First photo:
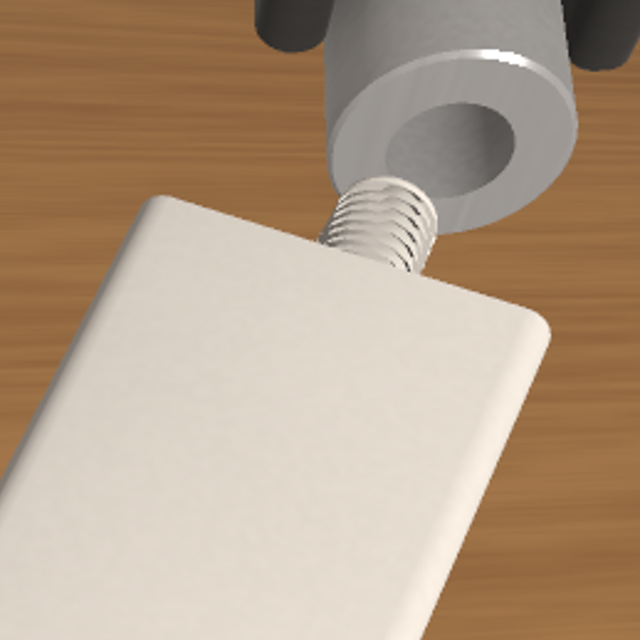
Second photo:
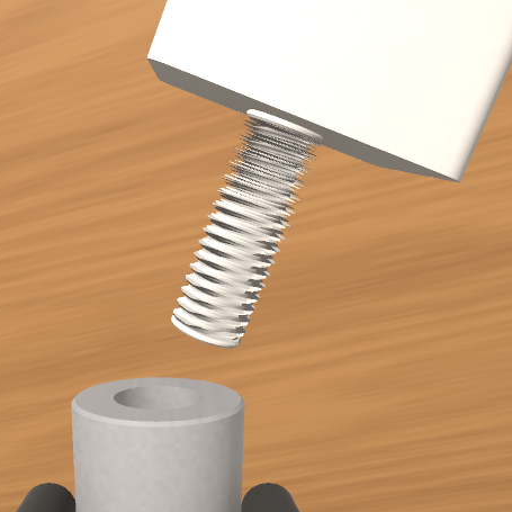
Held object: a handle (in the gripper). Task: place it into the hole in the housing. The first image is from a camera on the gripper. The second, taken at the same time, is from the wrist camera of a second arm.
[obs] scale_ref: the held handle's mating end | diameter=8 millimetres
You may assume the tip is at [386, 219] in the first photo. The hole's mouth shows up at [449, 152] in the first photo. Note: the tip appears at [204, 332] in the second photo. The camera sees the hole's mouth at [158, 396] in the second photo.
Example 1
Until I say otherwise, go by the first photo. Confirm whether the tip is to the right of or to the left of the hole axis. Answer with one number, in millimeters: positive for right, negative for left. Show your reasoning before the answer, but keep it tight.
Tip at [386, 219], hole at [449, 152]
Gap along the axis ≈ 6.9 mm
Pushed straight in, it lands at [383, 153]
Its miss has a component of 66.3 px left
Scale that way ≈ 13.63 px/mm
Offset = 66.3 / 13.63 = 4.9 mm
=> -4.9

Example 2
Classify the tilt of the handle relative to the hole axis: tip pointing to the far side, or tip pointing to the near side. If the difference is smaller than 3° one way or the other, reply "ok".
Far side

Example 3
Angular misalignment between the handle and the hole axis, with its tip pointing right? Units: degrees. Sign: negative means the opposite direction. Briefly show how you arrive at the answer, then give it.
Tip at [386, 219]
30 mm back along its center line: [258, 492]
If it were straight, that would be at [403, 560]
The difference has a component of 135.3 px left
At about 15.86 px/mm, that's 135.3 / 15.86 = 8.5 mm
Its tail end leans asin(8.5 / 30) = 16° that way, so its tip points right
=> 16

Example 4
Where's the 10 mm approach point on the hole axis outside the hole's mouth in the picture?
[457, 250]

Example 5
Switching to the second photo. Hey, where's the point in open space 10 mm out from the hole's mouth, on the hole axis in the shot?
[157, 303]

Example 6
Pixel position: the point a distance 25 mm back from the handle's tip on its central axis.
[303, 81]

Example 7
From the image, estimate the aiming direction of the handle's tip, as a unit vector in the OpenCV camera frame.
[-0.34, 0.86, 0.38]

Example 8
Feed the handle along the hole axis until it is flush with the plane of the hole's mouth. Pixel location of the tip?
[204, 395]

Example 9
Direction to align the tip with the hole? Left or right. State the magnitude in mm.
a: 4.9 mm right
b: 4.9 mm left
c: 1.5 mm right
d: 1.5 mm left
b
